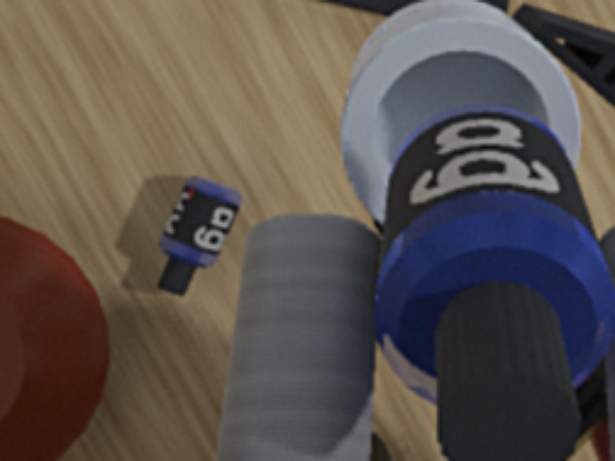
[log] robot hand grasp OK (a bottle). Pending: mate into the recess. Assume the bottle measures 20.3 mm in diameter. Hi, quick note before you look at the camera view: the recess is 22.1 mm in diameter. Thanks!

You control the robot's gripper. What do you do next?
Tilt the bottle's tail end 5 degrees to the right and 7 degrees nearer to the camera, pivoting on its leading end. Move the bottle 2.0 mm nearer to the camera. Then guide it straight in.
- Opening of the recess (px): (462, 139)
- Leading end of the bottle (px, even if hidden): (481, 184)
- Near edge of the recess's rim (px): (435, 54)
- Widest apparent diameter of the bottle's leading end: 148 px
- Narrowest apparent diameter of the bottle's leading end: 133 px
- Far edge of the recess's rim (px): (487, 220)
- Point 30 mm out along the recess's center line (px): (487, 222)
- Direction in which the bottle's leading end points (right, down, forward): [-0.06, -0.42, 0.90]
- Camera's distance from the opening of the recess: 11.3 cm
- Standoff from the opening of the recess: 13.0 mm
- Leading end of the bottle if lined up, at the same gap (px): (471, 169)
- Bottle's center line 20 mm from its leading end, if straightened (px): (502, 251)
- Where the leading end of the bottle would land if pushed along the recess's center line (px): (471, 153)
